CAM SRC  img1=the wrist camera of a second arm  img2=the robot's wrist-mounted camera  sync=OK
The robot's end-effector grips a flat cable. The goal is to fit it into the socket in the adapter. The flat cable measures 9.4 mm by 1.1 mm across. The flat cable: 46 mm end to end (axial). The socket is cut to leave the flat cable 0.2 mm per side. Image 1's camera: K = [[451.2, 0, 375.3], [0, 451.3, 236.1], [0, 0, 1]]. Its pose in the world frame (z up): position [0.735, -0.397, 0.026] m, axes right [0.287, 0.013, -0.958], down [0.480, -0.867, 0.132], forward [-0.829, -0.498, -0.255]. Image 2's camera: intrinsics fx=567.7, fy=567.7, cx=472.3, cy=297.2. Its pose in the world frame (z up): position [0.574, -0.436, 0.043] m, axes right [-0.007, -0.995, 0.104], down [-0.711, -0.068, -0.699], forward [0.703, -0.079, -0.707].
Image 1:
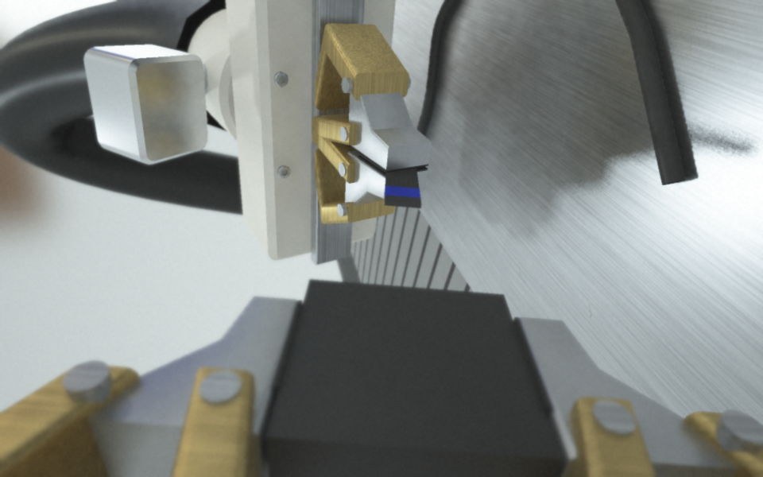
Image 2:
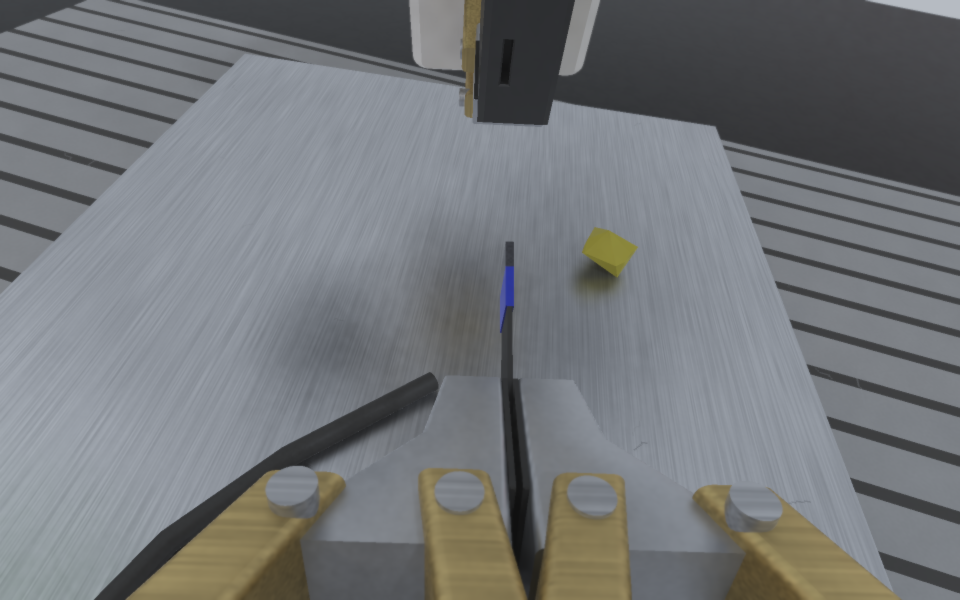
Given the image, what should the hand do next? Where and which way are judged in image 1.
It's lined up and straight, so push it straight in.
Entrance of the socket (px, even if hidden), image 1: (407, 303)
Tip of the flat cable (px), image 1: (402, 204)
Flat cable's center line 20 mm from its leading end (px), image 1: (401, 175)
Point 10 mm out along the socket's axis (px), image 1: (406, 271)
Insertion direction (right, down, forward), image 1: [-0.03, 0.50, -0.87]
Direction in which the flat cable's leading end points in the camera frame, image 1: [-0.03, 0.50, -0.87]
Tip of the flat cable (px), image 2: (506, 258)
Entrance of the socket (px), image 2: (506, 64)
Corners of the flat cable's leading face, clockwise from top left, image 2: (505, 241), (513, 241), (507, 273), (500, 273)
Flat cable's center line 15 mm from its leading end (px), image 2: (506, 353)
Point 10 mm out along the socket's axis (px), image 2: (506, 105)
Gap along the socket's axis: 40.3 mm
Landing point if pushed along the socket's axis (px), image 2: (506, 64)
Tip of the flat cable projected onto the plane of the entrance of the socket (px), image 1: (407, 303)
